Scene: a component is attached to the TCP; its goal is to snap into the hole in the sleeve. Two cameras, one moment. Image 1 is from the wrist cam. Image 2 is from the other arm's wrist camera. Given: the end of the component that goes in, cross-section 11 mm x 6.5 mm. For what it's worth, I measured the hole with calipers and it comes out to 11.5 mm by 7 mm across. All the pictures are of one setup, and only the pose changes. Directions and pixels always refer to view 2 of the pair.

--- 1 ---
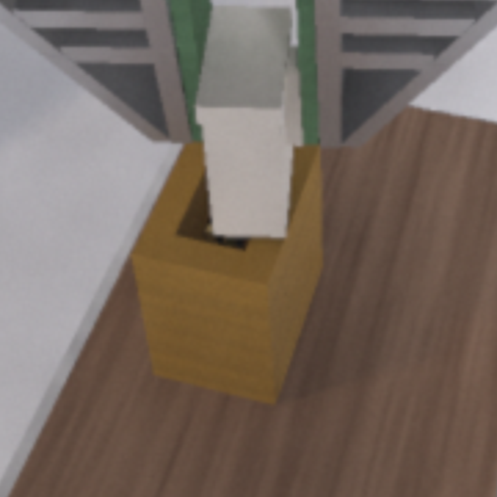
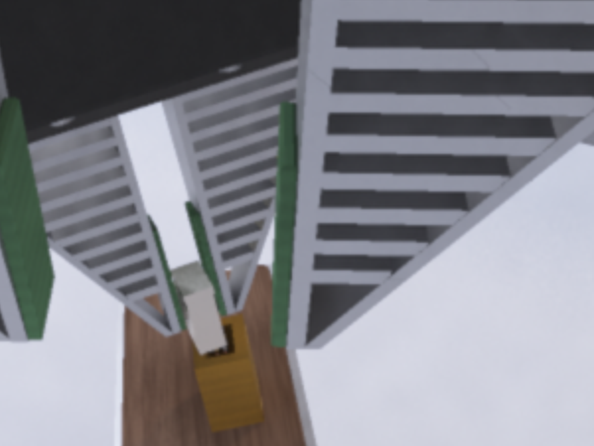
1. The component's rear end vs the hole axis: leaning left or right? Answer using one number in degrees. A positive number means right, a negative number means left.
0
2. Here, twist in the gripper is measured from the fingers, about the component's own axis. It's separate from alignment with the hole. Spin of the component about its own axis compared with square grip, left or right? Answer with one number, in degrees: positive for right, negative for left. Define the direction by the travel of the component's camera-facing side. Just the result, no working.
0
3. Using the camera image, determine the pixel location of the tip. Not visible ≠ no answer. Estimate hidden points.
(207, 337)
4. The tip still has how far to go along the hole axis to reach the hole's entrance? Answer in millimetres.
1.6 mm

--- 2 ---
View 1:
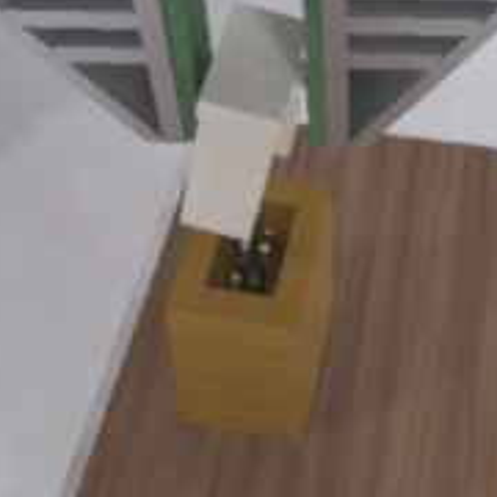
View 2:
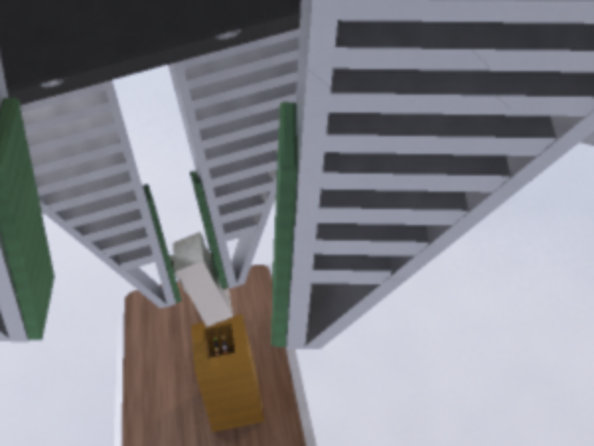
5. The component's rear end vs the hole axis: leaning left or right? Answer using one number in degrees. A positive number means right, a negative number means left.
-12
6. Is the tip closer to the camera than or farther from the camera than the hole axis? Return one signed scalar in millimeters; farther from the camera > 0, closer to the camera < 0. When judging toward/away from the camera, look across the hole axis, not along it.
+0.4
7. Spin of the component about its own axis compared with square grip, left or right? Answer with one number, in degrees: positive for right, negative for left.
-8
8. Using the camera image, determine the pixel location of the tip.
(218, 308)
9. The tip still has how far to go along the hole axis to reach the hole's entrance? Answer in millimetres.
8.9 mm

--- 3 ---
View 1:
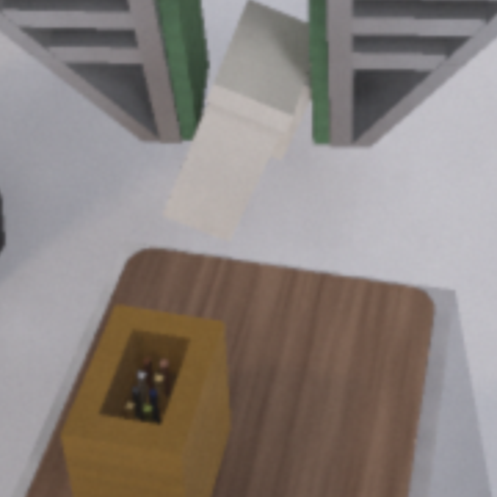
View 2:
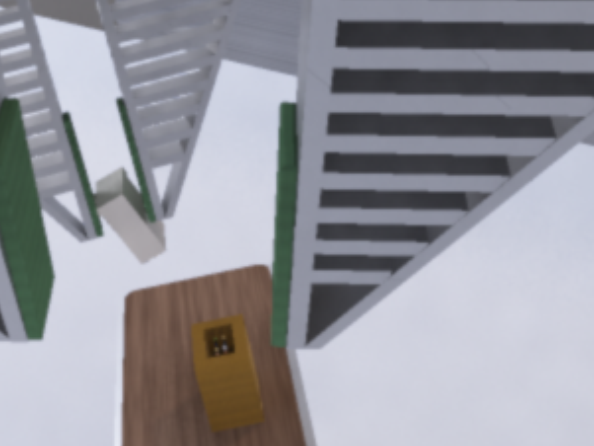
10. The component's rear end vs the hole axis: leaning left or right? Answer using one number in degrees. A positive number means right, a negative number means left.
-20
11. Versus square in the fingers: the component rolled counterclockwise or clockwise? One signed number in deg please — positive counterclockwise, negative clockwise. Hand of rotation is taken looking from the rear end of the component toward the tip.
-8
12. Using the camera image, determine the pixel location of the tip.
(153, 244)
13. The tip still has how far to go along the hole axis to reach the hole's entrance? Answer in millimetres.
29.9 mm

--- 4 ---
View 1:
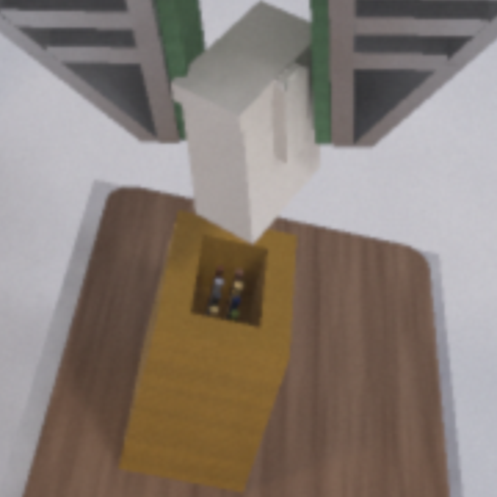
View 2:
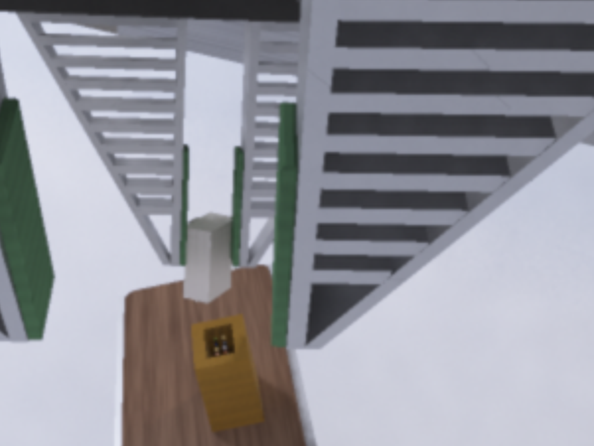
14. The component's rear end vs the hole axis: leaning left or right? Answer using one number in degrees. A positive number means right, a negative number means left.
+16
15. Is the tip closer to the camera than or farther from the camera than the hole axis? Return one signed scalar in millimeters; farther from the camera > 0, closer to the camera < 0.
+1.7
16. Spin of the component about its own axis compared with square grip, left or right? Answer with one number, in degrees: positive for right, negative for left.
-31
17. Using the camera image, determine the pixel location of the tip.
(207, 293)
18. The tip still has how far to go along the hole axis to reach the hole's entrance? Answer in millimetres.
13.0 mm
